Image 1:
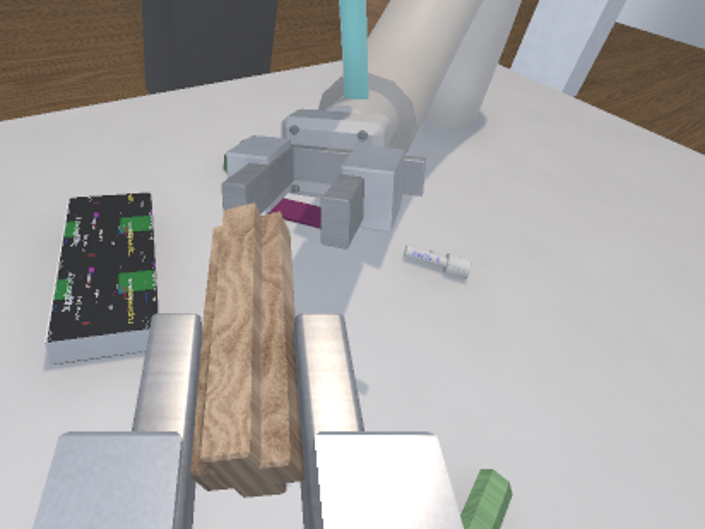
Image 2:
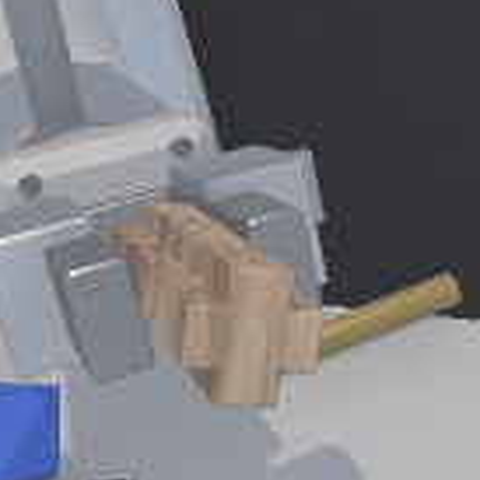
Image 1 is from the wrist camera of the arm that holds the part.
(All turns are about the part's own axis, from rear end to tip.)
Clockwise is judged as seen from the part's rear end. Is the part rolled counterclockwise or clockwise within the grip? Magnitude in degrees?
21° counterclockwise
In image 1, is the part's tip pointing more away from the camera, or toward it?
Away
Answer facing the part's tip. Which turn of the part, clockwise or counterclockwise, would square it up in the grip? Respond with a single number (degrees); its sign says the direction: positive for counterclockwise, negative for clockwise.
21
